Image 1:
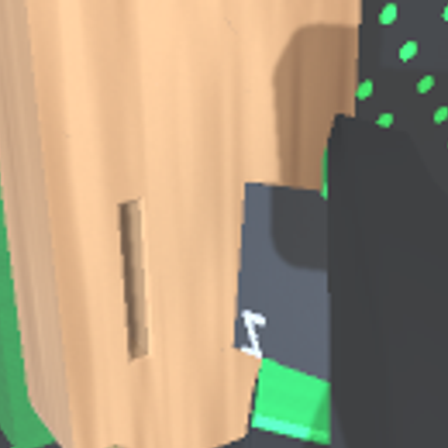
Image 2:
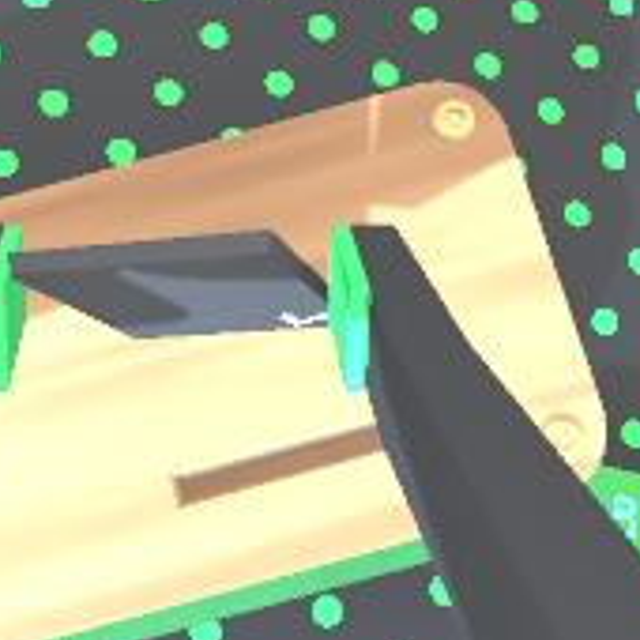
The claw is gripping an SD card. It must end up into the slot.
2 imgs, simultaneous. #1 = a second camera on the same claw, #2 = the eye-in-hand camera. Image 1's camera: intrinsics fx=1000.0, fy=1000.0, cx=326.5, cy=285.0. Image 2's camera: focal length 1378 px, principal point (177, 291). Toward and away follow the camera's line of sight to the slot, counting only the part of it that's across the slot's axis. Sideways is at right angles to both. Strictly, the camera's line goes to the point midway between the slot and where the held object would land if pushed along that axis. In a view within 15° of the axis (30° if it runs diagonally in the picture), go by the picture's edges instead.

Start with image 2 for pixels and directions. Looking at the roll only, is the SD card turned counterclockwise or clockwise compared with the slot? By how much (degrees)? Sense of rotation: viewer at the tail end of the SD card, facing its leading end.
clockwise, 15 degrees

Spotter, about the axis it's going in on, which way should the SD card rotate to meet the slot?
Counterclockwise

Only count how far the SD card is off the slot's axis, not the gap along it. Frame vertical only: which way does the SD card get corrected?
Toward the bottom

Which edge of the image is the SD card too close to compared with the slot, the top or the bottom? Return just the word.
top

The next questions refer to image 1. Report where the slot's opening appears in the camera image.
(136, 284)

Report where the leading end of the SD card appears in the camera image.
(244, 265)

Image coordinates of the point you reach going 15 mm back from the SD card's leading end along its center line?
(307, 280)

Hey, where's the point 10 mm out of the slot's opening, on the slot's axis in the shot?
(169, 315)

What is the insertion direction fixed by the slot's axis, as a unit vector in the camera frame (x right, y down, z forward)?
[-0.57, -0.41, 0.71]

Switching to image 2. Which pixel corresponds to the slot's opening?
(288, 458)

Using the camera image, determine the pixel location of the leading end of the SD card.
(240, 323)

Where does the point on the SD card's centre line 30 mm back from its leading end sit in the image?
(142, 258)

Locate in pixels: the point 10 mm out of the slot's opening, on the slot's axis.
(290, 448)

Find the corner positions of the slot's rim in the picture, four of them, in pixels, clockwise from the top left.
(174, 476), (396, 415), (404, 441), (181, 502)

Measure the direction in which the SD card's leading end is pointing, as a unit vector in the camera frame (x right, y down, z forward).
[0.33, 0.21, 0.92]

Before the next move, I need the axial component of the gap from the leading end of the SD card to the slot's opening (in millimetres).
5 mm

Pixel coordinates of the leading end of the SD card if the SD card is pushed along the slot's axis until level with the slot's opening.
(241, 331)

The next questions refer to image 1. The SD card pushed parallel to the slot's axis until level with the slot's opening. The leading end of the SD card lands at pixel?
(227, 252)

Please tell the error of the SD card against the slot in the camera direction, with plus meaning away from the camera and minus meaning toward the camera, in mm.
+9 mm
